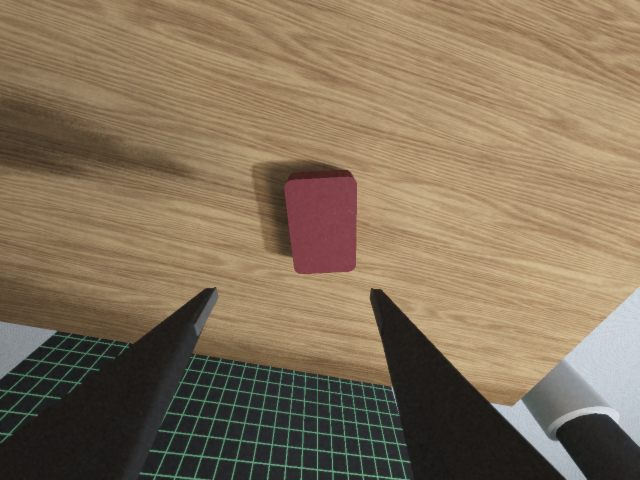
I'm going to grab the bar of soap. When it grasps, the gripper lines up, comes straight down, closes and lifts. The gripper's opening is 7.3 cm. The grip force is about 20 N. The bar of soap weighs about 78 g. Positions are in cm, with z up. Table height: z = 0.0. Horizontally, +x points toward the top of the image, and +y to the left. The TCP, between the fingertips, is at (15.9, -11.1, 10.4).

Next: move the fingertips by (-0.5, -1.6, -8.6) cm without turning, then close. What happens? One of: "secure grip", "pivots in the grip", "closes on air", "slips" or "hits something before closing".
secure grip

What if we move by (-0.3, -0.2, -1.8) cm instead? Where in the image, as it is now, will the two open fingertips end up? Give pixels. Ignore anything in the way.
(235, 276) and (367, 276)

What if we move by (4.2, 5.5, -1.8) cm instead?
(95, 196) and (253, 197)
